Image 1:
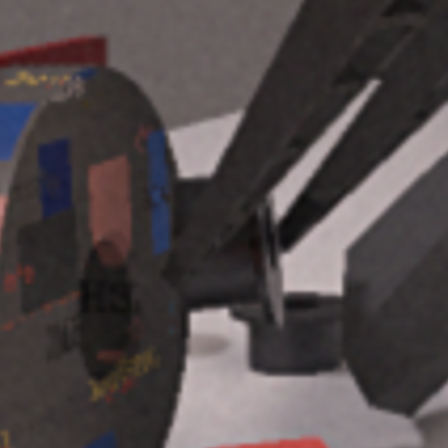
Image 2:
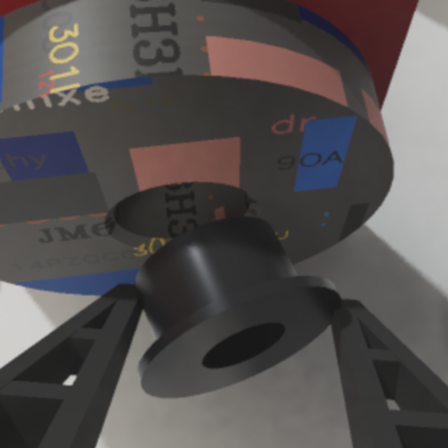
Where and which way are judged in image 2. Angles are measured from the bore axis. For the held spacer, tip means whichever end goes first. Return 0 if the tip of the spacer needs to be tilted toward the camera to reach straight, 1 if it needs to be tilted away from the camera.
0
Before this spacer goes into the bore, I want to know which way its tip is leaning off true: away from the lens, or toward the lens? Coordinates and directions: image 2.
Away from the lens
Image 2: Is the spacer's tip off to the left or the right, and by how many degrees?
The left, 15°
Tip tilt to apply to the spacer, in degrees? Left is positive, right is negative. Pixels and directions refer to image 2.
-15°
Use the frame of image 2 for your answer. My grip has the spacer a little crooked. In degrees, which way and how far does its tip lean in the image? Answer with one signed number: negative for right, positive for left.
15°
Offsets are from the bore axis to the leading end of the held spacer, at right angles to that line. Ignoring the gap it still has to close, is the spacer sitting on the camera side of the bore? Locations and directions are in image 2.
Yes
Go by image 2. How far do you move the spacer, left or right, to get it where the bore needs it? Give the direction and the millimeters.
3.5 mm left
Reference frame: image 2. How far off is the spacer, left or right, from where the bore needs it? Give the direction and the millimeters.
3.5 mm right
